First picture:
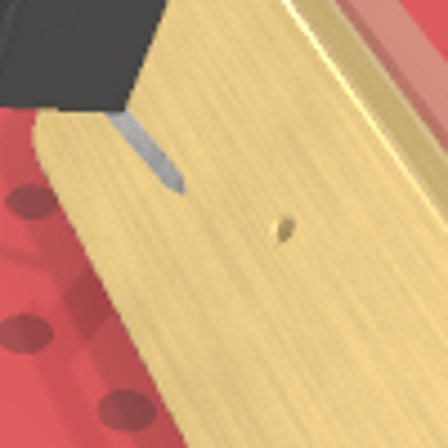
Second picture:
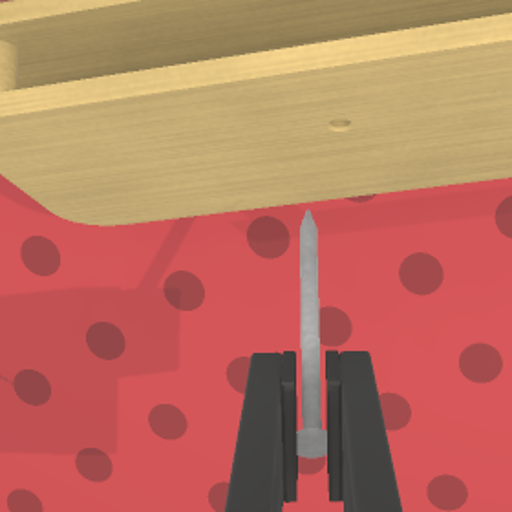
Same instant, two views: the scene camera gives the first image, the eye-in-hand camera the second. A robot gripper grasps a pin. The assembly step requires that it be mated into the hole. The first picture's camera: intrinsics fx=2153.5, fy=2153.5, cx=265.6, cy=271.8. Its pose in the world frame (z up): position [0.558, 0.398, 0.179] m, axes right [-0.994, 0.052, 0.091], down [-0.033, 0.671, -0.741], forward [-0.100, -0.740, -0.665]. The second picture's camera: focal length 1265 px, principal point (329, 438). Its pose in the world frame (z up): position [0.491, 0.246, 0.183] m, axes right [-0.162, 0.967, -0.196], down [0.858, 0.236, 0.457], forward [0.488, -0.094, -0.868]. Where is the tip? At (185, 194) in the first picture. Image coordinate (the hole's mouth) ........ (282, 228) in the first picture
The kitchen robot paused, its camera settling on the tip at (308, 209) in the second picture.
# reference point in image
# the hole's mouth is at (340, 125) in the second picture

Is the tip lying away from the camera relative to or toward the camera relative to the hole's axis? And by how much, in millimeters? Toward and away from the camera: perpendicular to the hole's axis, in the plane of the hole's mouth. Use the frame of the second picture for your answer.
Away, 4.8 mm
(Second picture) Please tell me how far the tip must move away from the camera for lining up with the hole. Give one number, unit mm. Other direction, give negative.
-4.8
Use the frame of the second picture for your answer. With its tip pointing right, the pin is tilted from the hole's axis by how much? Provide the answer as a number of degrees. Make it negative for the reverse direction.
0
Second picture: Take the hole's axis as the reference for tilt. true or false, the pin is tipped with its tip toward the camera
false
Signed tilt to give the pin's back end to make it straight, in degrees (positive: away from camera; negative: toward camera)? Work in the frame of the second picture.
+20°
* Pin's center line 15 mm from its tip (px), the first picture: (125, 122)
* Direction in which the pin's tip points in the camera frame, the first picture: [0.38, 0.46, 0.81]
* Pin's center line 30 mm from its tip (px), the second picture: (311, 409)
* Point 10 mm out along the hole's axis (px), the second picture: (341, 201)
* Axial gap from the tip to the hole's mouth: 9.1 mm
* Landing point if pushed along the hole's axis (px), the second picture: (306, 142)
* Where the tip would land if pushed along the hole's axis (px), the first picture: (242, 221)
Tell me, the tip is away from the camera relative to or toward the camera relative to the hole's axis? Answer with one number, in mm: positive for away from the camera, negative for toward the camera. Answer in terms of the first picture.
6.3
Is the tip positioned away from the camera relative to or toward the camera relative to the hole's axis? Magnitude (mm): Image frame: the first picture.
Away, 6.3 mm
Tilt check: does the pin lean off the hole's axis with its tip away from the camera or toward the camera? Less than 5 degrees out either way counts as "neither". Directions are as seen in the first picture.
Away
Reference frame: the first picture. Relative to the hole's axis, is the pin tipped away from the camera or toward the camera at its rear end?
Toward
